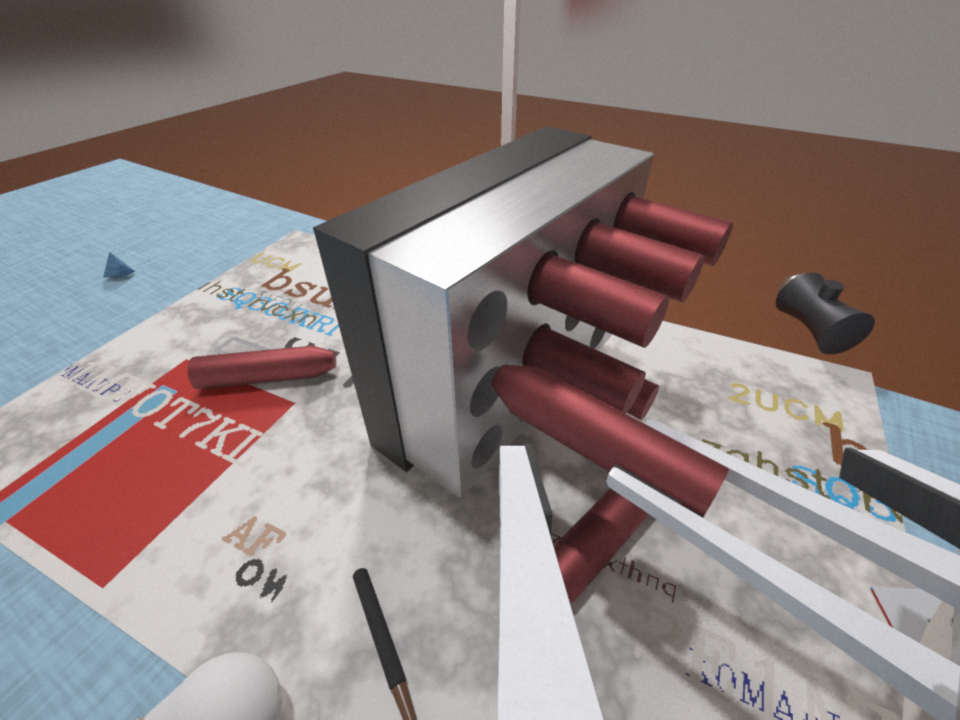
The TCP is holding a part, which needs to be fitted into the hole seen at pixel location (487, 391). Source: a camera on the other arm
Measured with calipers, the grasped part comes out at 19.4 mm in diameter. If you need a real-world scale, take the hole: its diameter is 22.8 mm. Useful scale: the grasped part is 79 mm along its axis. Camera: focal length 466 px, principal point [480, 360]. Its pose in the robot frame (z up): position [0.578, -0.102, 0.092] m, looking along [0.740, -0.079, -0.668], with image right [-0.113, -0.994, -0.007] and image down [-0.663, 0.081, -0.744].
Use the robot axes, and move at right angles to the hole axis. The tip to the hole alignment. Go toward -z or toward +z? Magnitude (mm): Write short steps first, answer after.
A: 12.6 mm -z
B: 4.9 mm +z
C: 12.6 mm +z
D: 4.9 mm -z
Move toward the bottom of the picture ≈ 7.4 mm, along [-0.55, 0.55, -0.63]
Move further from the camera ≈ 10.2 mm, along [0.44, -0.44, -0.78]
z: 7.4 × -0.63 + 10.2 × -0.78 = -12.6 mm
Answer: A
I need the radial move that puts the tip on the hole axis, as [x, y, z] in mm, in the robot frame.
[0.4, -0.4, -12.6]
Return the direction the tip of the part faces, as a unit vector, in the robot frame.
[0.72, 0.70, 0.02]
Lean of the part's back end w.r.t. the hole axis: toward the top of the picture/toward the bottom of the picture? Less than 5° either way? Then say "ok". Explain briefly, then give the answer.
Tip at [499, 376]
50 mm back along its center line: [622, 445]
If it were straight, that would be at [623, 443]
The difference has a component of 2.6 px toward the bottom of the picture
At about 3.08 px/mm, that's 2.6 / 3.08 = 0.8 mm
Its back end leans asin(0.8 / 50) = 1° that way, so its tip points toward the top of the picture
Answer: ok
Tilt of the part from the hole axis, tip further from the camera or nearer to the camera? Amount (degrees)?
0°
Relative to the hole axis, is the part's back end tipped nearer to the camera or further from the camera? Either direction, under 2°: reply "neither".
neither
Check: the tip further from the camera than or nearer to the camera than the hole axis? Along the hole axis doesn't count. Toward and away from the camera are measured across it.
nearer
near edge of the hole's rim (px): [476, 386]
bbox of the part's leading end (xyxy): [491, 364, 507, 388]
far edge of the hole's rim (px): [498, 397]
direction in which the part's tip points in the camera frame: [-0.77, -0.43, 0.46]
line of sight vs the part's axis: 65°
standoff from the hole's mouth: 6.2 mm
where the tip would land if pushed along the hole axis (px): [487, 369]
